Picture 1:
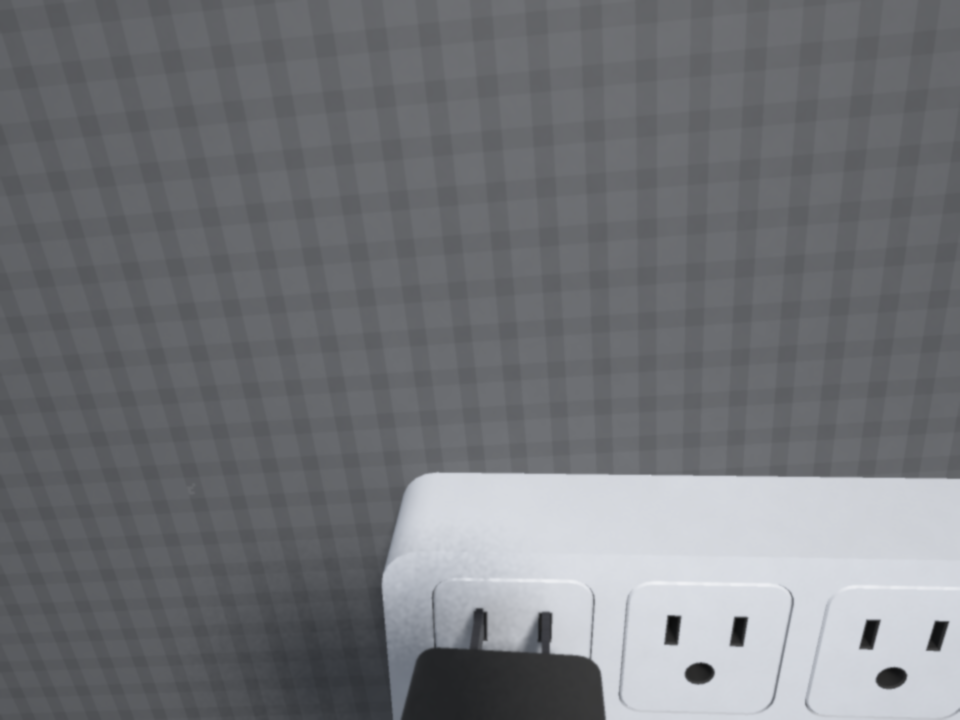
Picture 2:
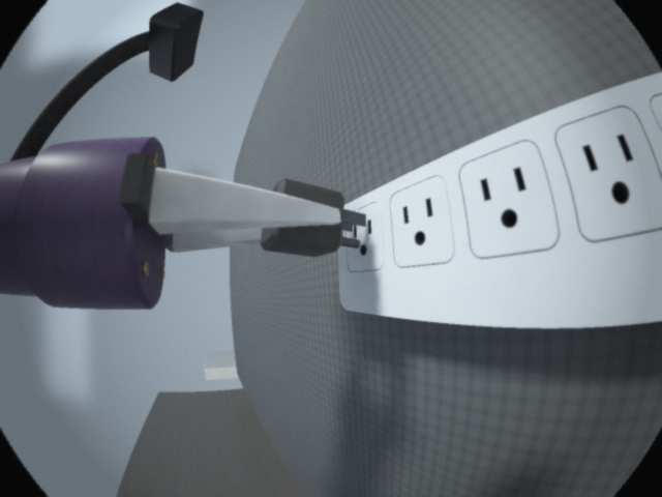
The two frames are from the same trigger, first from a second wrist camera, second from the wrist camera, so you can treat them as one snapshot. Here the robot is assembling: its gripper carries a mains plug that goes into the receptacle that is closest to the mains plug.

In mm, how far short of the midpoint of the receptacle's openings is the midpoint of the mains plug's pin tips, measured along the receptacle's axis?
2.5 mm
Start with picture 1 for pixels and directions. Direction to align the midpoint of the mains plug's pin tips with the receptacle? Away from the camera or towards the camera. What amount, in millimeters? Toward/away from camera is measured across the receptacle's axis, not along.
away, 2.9 mm
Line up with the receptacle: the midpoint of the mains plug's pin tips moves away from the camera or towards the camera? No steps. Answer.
away
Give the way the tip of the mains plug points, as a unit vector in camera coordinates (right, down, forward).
[0.09, -0.28, 0.95]
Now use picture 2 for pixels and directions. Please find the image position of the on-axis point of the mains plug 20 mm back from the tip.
(323, 226)
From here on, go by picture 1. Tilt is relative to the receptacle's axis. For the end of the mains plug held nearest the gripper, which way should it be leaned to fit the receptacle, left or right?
right
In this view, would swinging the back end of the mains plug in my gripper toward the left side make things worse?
Yes
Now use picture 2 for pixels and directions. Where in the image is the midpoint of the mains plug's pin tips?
(358, 233)
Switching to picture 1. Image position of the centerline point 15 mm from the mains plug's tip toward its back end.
(508, 702)
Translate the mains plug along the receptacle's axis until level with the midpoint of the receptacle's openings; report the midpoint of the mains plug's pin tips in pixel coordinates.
(512, 635)
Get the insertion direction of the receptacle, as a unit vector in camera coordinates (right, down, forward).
[0.04, -0.38, 0.92]
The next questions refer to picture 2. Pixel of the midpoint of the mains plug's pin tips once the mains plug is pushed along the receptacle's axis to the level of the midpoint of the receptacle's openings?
(362, 233)
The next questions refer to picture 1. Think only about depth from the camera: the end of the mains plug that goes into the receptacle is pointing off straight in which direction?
Away from the camera
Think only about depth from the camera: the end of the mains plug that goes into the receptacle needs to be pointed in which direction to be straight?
Toward the camera
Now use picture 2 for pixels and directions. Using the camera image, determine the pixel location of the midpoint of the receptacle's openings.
(362, 238)
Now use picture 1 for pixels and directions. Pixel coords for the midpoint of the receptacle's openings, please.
(512, 646)
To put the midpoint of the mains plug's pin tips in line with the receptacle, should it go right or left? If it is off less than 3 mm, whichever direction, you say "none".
none
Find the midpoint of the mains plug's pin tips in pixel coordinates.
(512, 645)
